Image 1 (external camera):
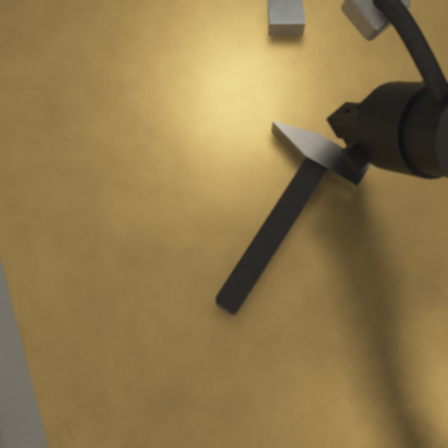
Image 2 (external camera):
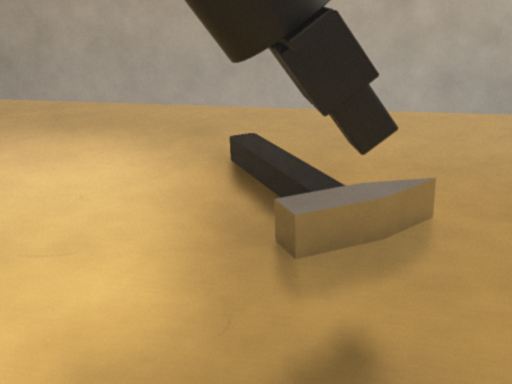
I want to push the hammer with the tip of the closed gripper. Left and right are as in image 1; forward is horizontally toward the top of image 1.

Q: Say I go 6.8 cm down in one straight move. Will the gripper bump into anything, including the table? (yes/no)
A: yes
